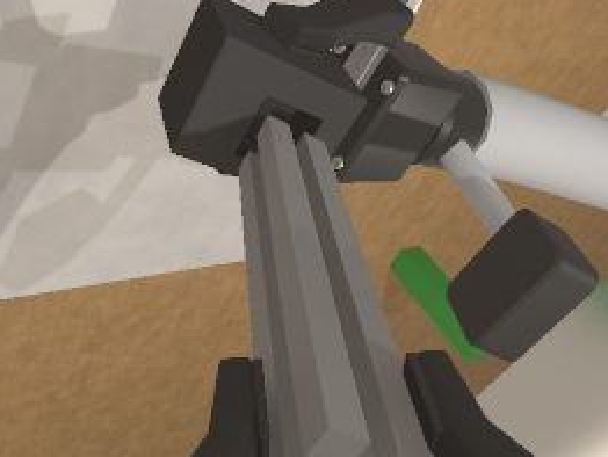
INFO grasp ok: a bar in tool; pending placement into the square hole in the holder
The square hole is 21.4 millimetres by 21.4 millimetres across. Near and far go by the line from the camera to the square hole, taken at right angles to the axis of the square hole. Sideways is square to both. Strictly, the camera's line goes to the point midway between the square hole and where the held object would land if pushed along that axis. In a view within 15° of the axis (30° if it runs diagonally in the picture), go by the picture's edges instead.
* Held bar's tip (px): (280, 156)
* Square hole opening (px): (278, 137)
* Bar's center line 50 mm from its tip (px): (297, 235)
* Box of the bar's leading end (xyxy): [238, 114, 324, 195]
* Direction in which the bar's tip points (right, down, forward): [-0.03, -0.63, 0.78]
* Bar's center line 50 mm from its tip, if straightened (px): (325, 256)
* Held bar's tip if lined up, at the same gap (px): (283, 147)
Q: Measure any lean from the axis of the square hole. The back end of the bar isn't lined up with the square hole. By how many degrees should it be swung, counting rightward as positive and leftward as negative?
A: +5.0°
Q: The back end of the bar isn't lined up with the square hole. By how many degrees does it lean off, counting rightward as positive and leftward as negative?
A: -5.0°
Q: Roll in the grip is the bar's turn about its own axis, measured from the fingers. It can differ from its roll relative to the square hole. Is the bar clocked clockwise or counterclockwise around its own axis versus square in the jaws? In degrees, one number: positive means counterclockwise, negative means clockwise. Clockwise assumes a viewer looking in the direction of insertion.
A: -27.8
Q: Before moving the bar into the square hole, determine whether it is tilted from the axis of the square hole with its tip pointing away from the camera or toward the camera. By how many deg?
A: Away, 11.4°
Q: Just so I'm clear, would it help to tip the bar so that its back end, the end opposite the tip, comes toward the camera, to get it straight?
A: No
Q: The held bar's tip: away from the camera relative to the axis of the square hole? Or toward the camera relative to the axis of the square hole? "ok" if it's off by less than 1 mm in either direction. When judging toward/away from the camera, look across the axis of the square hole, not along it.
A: Away
